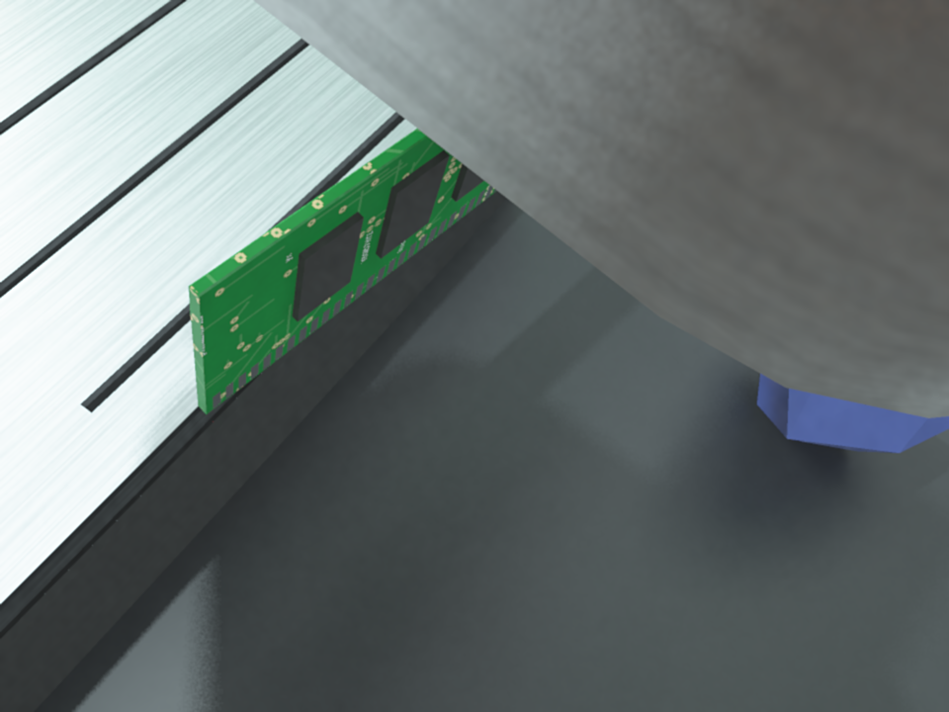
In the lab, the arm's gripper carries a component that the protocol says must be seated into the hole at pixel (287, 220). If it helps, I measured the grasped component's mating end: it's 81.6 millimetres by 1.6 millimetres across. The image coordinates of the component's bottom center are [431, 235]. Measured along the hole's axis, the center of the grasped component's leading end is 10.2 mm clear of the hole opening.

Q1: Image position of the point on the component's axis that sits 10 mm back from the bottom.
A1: [444, 194]
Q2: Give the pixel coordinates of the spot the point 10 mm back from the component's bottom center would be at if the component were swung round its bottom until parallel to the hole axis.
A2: [436, 190]
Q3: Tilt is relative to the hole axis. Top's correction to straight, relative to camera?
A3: 4° away from the camera.
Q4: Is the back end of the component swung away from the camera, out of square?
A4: No
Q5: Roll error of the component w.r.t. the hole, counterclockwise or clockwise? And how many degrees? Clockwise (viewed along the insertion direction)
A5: 8° clockwise
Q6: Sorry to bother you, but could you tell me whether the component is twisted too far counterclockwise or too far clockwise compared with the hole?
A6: Clockwise
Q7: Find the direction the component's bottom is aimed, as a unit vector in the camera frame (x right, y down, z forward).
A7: [-0.21, 0.43, 0.88]
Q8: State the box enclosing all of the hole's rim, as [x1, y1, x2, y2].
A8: [87, 75, 444, 406]
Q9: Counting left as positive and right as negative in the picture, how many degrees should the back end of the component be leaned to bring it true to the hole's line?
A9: 6°
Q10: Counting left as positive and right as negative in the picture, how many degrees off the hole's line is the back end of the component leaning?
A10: -6°
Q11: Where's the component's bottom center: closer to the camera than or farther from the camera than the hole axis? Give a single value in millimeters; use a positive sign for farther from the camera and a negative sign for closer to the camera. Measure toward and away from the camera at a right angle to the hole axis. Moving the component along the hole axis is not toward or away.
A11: -9.6
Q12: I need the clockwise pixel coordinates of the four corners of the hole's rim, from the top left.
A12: [87, 397], [434, 75], [444, 81], [99, 406]
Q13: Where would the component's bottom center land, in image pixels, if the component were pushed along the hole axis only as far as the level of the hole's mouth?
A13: [426, 275]
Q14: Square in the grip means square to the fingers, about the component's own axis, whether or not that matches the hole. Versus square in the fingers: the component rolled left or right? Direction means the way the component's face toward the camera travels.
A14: Left
